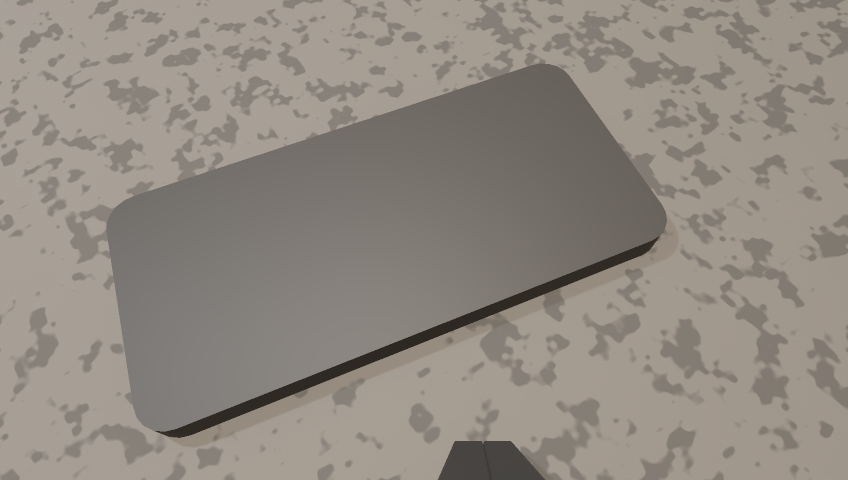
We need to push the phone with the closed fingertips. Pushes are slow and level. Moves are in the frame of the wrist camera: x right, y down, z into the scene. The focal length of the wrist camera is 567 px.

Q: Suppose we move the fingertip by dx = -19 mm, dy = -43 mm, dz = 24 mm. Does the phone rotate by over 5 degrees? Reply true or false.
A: false

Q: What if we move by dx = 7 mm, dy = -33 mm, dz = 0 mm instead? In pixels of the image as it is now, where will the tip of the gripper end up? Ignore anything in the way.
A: (510, 321)

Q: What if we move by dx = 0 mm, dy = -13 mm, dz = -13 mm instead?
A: (488, 418)
